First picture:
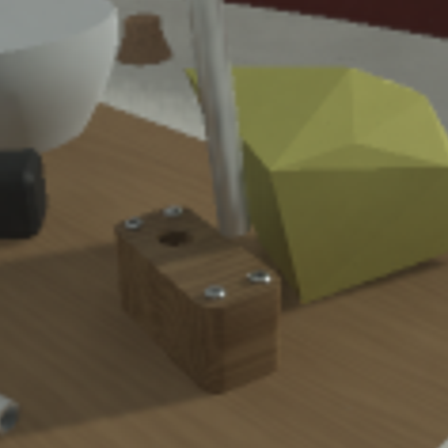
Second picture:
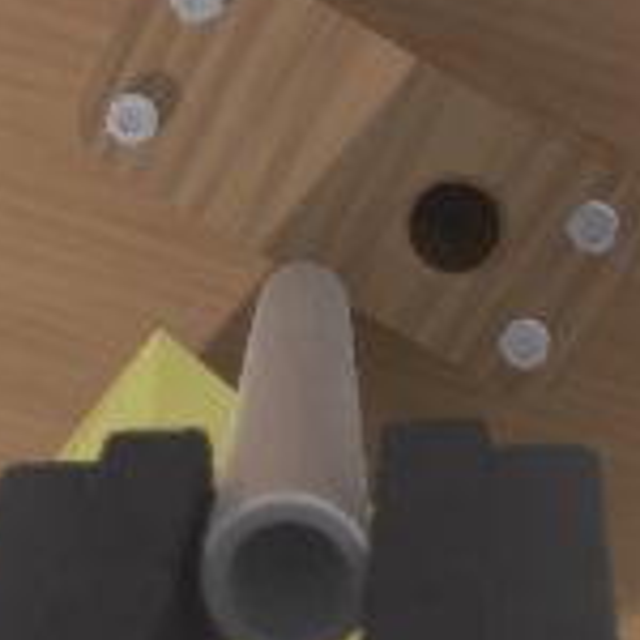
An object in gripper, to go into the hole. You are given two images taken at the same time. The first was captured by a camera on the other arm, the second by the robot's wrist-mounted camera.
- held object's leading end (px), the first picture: (235, 228)
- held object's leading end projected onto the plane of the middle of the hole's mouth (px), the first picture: (235, 235)
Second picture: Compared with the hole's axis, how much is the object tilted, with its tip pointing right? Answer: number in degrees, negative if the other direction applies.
-4
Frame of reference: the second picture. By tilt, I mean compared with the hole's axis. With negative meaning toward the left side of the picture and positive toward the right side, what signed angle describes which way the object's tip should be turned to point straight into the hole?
+4°
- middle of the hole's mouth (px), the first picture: (175, 236)
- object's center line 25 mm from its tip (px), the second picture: (301, 339)
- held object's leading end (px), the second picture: (303, 307)
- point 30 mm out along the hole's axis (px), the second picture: (446, 282)
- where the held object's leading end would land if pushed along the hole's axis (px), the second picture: (305, 303)
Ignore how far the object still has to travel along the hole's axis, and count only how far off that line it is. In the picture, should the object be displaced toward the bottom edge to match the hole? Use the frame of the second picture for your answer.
No
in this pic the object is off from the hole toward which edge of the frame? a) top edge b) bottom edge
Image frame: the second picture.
b
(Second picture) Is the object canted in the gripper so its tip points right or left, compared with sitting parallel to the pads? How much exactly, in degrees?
4° left
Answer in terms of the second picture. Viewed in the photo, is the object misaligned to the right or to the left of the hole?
Left
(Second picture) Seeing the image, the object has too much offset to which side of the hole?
The left
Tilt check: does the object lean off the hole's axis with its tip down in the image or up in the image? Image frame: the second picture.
down
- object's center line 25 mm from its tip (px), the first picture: (224, 146)
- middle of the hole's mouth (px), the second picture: (454, 229)
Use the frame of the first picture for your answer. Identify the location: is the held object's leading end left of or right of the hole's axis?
right
